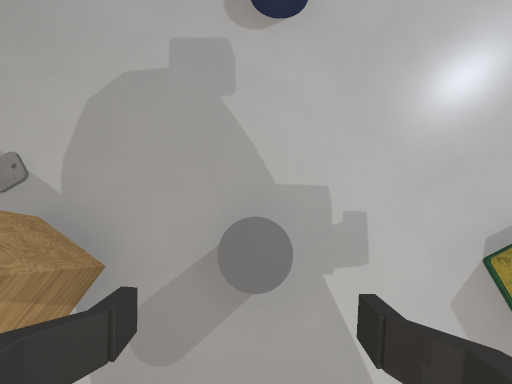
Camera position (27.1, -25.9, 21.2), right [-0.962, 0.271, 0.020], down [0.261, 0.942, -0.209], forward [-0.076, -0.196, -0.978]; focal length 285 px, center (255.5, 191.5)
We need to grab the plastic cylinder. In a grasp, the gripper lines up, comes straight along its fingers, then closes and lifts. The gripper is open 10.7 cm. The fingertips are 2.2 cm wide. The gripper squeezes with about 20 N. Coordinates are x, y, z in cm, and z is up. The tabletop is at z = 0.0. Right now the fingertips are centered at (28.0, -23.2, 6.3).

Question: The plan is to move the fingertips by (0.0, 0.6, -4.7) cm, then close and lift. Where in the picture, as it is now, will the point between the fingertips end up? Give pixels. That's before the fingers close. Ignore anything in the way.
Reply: (250, 306)

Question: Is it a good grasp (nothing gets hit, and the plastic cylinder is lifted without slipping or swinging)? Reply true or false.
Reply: false

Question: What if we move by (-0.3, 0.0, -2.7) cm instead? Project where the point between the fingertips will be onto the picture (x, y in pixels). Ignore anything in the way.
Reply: (253, 301)

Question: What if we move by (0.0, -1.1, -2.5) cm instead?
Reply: (243, 285)
